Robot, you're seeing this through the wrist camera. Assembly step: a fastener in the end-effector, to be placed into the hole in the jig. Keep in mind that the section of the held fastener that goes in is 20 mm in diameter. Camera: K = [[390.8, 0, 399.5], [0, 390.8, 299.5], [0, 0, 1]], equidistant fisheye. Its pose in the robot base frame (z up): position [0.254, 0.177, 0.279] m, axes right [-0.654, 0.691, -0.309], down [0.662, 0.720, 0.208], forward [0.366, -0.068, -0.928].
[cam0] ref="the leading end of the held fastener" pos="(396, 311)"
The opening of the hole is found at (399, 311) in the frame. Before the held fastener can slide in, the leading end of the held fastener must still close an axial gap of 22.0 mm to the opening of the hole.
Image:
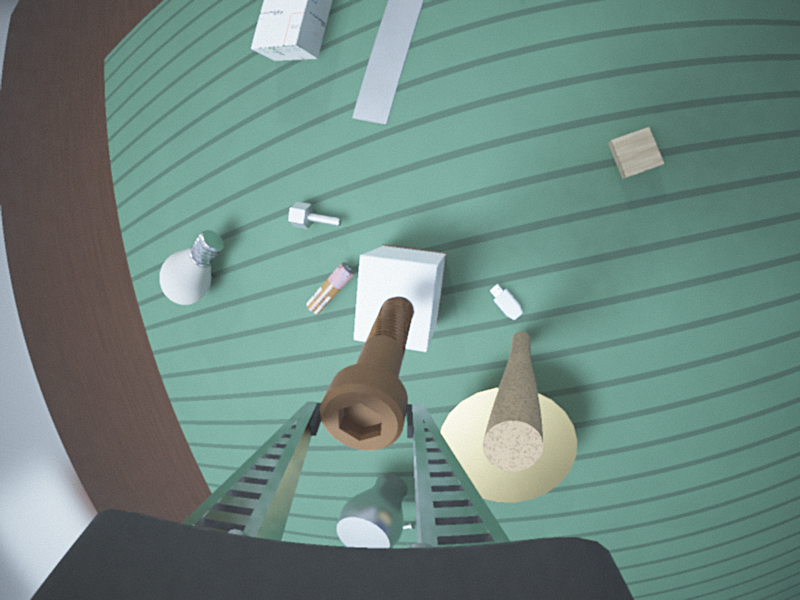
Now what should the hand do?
Swing the fastener's back end 4° left and 8° toward the top of the picture, pivoting on its tip. Move the fastener 3.0 mm left and 5.8 mm toward the bottom of the picture. Then guide it straight in.
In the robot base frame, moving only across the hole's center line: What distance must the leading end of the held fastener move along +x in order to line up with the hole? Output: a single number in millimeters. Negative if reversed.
6.3
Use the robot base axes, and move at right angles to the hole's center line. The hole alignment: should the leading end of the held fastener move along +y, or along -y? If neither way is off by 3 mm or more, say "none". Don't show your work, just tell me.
none
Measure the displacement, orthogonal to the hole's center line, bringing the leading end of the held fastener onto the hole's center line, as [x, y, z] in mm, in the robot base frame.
[6.3, 1.7, 0.3]
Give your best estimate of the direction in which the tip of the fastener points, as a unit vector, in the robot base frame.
[0.01, -0.24, -0.97]
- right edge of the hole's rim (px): (414, 311)
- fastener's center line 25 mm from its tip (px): (390, 330)
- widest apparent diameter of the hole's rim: 32 px
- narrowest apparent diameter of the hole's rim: 30 px
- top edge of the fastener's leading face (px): (396, 296)
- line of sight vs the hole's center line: 19°
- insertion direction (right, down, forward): [0.19, -0.23, 0.95]
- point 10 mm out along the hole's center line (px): (395, 315)
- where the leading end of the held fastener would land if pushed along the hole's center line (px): (403, 302)
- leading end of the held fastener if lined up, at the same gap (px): (391, 320)
